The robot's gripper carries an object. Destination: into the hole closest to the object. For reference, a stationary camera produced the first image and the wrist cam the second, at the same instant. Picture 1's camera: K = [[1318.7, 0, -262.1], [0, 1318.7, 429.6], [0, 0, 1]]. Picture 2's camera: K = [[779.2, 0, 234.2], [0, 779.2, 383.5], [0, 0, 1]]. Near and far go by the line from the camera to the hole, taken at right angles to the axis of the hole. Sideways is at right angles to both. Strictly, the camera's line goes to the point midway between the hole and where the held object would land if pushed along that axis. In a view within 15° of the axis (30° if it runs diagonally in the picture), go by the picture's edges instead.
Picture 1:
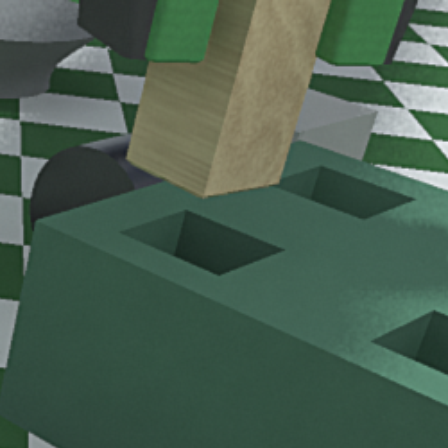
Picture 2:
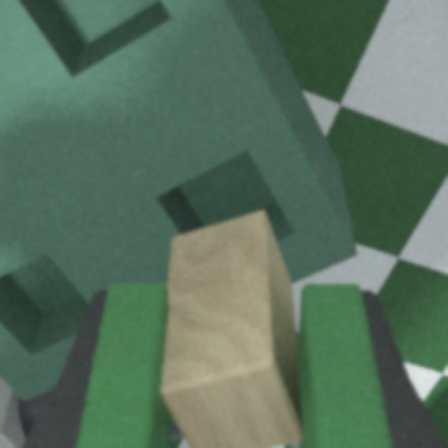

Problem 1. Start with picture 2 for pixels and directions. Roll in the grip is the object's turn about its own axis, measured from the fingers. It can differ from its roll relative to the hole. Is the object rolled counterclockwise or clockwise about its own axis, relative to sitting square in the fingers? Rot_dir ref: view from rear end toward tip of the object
counterclockwise
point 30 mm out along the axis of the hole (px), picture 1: [257, 39]
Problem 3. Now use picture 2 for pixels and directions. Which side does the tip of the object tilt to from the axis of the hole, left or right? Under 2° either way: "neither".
neither
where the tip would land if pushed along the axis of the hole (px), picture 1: [184, 233]
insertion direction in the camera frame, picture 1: [-0.07, 0.85, 0.53]
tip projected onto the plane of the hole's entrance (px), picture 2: [234, 230]
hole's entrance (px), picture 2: [226, 215]
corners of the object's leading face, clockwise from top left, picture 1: [131, 164], [199, 153], [270, 186], [201, 198]
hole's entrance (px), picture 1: [201, 241]
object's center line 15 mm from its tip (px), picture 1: [227, 74]
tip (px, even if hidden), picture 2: [234, 260]
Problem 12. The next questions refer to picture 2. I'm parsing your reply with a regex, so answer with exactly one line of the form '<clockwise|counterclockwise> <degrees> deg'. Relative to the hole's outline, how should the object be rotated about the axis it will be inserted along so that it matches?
counterclockwise 10 deg
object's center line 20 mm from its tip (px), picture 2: [234, 338]
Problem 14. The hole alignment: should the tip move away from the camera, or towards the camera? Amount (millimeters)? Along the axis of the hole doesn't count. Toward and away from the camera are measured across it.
towards, 2.9 mm
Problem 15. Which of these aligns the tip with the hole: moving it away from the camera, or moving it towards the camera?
towards
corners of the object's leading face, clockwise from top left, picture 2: [178, 237], [261, 212], [287, 282], [208, 303]
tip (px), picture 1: [200, 175]
